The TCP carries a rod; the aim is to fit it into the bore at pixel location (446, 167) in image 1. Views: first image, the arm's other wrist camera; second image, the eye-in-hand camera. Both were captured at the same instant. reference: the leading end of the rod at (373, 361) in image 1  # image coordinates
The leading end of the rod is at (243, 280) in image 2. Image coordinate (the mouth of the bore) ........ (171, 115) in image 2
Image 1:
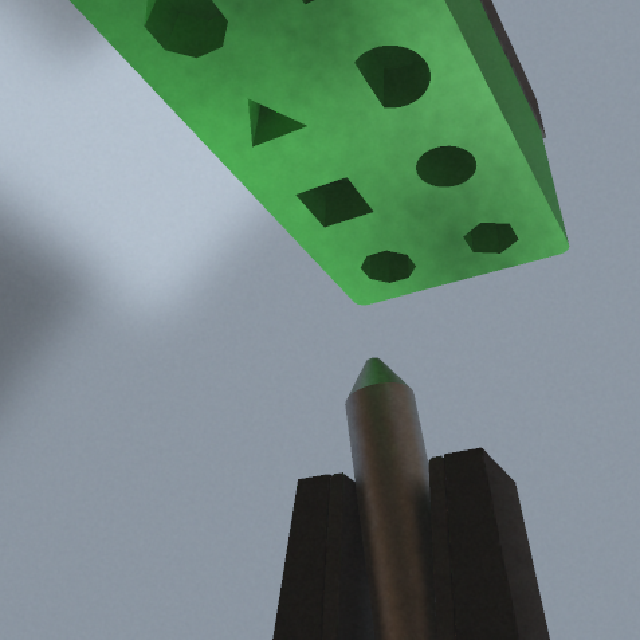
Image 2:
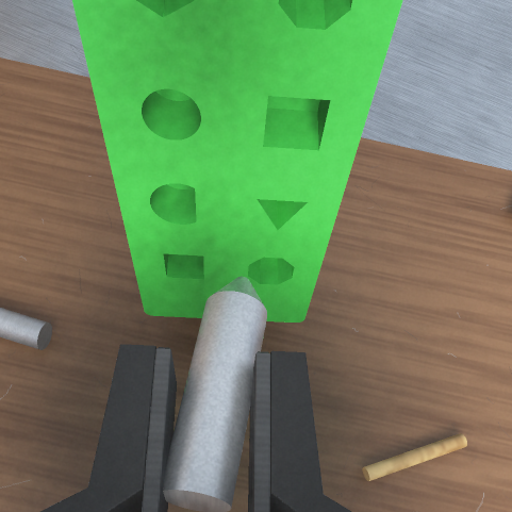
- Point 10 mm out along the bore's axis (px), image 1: (449, 207)
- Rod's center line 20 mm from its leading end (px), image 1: (395, 495)
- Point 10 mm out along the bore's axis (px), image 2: (167, 154)
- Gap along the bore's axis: 36.7 mm
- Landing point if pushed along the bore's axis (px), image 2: (247, 124)
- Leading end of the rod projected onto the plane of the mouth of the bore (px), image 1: (375, 187)

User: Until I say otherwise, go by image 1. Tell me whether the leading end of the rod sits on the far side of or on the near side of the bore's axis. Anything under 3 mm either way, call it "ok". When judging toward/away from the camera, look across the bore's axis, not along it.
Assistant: Far side

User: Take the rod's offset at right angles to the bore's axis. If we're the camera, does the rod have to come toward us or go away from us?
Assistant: toward us

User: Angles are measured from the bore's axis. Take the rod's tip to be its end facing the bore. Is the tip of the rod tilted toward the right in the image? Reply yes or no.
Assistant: no

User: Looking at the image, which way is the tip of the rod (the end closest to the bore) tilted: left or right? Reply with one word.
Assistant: left
